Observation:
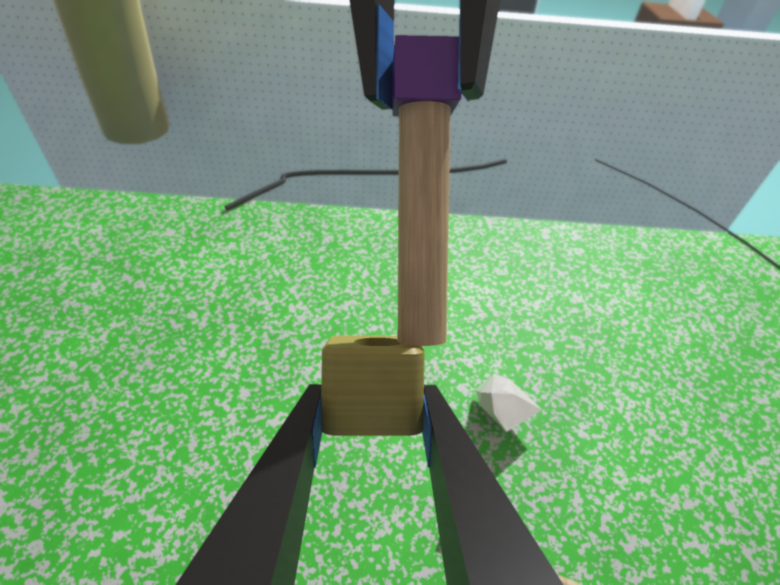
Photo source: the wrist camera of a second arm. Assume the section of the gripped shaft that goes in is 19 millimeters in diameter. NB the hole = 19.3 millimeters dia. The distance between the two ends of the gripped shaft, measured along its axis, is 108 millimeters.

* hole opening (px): (378, 341)
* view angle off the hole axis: 80°
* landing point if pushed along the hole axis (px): (421, 341)
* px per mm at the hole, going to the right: 2.6
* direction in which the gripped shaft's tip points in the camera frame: [0.00, 0.99, 0.10]
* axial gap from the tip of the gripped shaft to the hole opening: 0 mm
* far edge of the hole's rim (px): (379, 337)
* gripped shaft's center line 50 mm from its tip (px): (423, 210)
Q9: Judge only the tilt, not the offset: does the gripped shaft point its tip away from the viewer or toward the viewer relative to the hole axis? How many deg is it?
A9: away, 2°
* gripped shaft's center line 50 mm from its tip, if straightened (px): (424, 210)
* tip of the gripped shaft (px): (421, 340)
